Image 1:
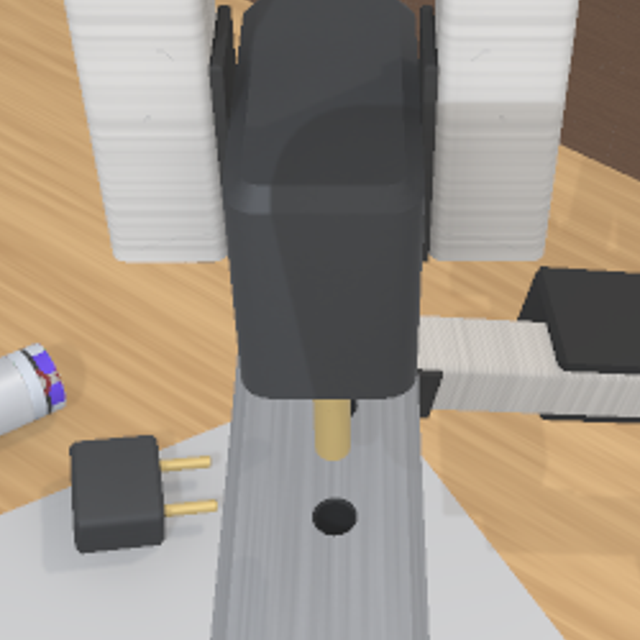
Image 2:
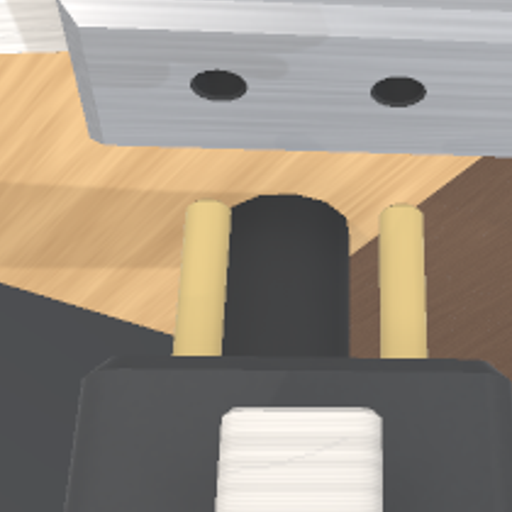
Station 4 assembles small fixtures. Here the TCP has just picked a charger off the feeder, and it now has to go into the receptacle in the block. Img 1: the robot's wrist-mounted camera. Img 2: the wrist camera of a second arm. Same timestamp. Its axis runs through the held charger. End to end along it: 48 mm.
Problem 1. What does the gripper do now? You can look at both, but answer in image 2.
It's lined up and straight, so guide it straight in.

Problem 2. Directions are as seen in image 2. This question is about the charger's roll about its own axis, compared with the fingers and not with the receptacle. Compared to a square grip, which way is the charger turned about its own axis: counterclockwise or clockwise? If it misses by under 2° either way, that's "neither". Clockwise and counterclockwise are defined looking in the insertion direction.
neither

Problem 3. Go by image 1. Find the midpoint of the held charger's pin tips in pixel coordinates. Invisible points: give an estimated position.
(334, 390)

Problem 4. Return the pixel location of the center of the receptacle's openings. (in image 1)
(335, 458)

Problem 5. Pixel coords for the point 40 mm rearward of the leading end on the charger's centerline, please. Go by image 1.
(327, 145)

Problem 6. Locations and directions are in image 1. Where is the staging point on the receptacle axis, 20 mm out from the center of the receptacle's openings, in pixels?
(333, 361)

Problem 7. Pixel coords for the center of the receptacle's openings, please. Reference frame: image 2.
(309, 89)

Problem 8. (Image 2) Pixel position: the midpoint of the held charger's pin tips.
(305, 209)

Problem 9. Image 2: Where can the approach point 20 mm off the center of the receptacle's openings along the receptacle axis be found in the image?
(304, 261)

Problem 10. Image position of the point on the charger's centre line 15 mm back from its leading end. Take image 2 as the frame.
(301, 354)

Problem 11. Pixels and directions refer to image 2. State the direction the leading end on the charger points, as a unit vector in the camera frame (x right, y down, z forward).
[-0.03, -0.82, 0.56]

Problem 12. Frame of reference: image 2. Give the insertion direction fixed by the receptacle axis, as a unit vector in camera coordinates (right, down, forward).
[-0.03, -0.82, 0.56]

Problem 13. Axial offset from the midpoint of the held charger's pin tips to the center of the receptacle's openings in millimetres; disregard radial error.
14.3 mm

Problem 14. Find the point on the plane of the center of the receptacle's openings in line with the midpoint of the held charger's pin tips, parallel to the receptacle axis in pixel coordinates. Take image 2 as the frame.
(309, 89)

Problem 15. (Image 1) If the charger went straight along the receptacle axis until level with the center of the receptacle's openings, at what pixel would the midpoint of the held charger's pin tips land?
(335, 458)
